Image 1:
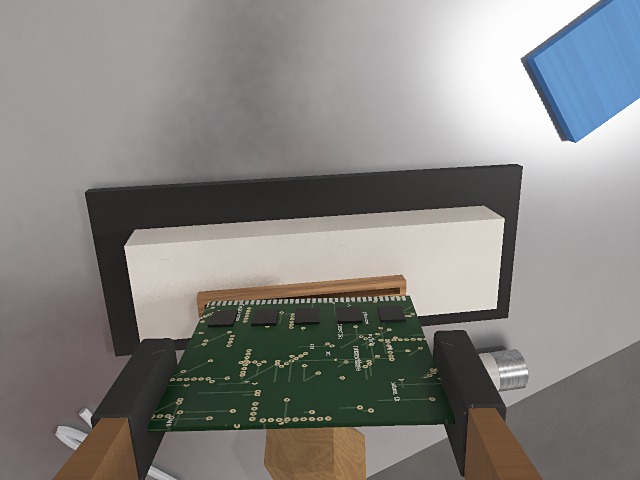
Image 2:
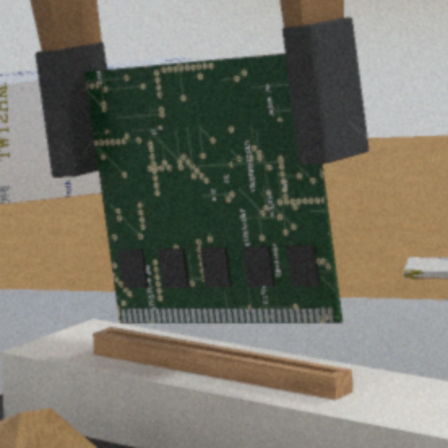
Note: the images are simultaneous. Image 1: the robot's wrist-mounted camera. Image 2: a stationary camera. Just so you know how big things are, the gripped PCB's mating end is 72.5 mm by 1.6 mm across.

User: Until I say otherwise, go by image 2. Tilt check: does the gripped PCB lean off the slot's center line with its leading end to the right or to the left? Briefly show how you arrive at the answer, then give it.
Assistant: Leading end at (227, 323)
50 mm back along its center line: (202, 135)
If it were straight, that would be at (221, 136)
The difference has a component of 19.5 px to the left
At about 3.86 px/mm, that's 19.5 / 3.86 = 5.1 mm
Its rear end leans asin(5.1 / 50) = 6° that way, so its leading end points to the right
Answer: Right
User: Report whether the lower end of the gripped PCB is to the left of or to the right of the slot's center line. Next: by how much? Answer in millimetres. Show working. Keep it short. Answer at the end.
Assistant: Leading end at (227, 323), slot at (218, 350)
Gap along the axis ≈ 7.0 mm
Pushed straight in, it lands at (227, 348)
Its miss has a component of 9.9 px to the right
Scale that way ≈ 3.82 px/mm
Offset = 9.9 / 3.82 = 2.6 mm
Answer: Right, 2.6 mm
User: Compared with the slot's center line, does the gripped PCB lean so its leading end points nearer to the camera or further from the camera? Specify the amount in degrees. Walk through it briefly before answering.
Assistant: If it were straight, the gripped PCB would be seen about 74° from end-on
It's seen about 80° from end-on
Its rear end leans 80 - 74 = 6° further from the camera, so its leading end points nearer to the camera
Answer: Nearer, 6°
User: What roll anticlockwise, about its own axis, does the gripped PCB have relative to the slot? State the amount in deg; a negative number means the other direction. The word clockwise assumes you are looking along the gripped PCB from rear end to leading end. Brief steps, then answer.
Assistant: Across its leading end, its midline runs from (125, 323) to (336, 323)
Matched to the slot, that would run from (125, 323) to (336, 323)
So it's rolled about 0°
Answer: 0
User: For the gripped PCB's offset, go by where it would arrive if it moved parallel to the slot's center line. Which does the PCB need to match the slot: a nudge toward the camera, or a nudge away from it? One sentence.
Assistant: It needs a nudge toward the camera.
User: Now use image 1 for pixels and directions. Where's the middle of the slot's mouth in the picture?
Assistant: (304, 299)
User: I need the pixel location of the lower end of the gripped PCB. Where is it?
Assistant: (309, 300)
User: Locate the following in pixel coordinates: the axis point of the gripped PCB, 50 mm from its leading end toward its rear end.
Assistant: (304, 379)
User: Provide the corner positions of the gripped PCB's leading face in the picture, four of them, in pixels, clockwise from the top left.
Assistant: (213, 300), (405, 295), (405, 299), (213, 304)
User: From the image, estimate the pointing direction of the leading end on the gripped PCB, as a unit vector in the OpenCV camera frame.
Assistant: [0.00, -0.32, 0.95]
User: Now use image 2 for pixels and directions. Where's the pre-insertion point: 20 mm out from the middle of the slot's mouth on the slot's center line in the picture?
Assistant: (215, 276)
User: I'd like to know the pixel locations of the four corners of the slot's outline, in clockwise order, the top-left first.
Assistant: (106, 332), (113, 330), (337, 370), (331, 373)
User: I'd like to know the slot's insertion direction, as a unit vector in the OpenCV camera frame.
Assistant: [0.03, 0.99, 0.17]
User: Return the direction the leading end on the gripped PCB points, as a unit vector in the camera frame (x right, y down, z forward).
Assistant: [0.13, 0.99, 0.07]
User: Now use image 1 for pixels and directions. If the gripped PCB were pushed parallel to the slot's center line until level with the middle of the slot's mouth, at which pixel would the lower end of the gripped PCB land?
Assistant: (307, 292)
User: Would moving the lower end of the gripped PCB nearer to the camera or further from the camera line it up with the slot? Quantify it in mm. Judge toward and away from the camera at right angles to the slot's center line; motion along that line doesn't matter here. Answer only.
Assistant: Further, 2.5 mm
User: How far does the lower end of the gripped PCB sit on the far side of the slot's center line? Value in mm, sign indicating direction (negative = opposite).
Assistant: -2.5
